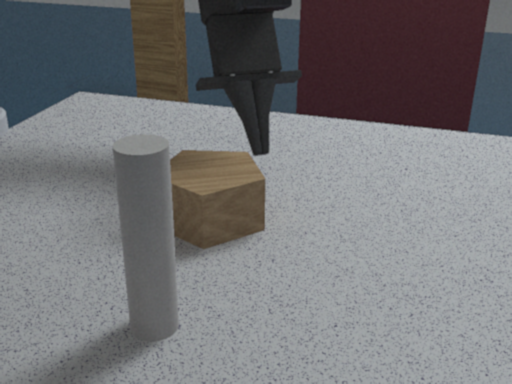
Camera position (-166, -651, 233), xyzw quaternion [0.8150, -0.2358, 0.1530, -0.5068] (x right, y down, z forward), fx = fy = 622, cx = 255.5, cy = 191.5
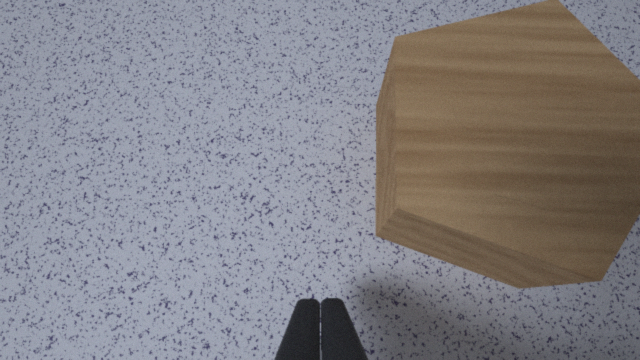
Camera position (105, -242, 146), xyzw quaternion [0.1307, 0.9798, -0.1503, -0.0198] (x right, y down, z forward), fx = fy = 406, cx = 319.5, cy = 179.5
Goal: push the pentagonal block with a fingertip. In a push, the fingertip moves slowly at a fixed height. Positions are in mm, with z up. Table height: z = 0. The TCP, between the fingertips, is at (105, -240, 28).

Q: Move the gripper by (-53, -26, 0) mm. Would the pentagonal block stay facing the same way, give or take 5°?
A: Yes

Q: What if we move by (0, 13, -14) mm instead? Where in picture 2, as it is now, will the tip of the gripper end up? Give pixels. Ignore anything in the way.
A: (331, 355)

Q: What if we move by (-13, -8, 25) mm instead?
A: (368, 259)

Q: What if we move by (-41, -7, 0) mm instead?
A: (449, 248)

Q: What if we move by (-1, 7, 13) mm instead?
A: (332, 342)
